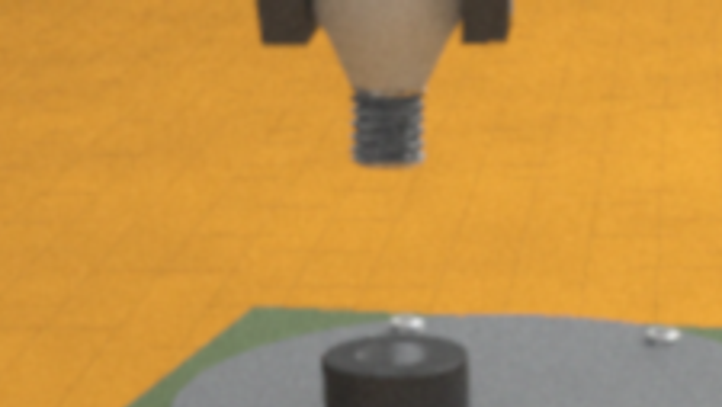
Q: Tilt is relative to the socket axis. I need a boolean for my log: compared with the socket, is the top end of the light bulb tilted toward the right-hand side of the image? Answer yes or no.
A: yes

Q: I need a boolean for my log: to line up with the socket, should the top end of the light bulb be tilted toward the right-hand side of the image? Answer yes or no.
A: no
